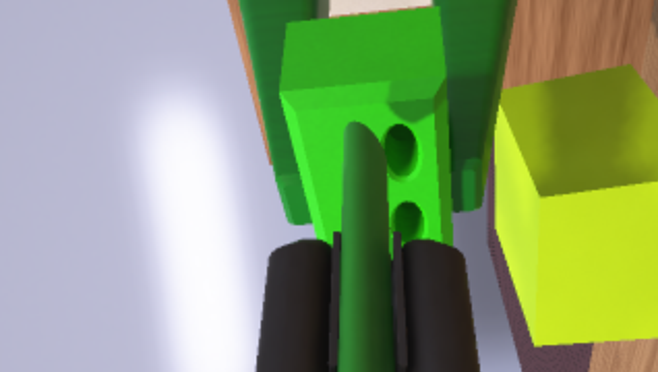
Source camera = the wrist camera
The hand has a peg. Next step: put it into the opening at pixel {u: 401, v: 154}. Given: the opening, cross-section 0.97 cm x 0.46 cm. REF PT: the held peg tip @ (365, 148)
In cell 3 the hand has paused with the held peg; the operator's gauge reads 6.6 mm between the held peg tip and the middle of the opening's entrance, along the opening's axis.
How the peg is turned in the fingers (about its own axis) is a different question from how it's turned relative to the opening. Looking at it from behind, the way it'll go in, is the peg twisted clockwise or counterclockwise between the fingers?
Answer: counterclockwise
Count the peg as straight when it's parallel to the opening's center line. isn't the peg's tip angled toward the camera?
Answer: no
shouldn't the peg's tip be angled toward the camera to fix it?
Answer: yes
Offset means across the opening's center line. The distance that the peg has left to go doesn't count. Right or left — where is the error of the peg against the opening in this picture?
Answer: Left
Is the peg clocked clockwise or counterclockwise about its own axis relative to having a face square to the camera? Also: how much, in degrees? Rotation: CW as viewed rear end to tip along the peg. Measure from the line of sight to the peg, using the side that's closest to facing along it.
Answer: 21.1° counterclockwise
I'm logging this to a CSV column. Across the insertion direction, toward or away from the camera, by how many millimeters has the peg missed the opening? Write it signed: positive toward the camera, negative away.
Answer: 7
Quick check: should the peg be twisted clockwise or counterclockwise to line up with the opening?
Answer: clockwise
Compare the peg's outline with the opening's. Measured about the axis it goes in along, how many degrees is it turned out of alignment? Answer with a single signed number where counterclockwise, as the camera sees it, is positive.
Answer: +14.7 degrees
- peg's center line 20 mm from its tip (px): (366, 264)
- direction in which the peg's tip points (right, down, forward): [0.00, -0.73, 0.68]
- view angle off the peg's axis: 36.8°
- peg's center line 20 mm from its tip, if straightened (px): (365, 275)
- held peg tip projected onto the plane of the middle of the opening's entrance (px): (365, 114)
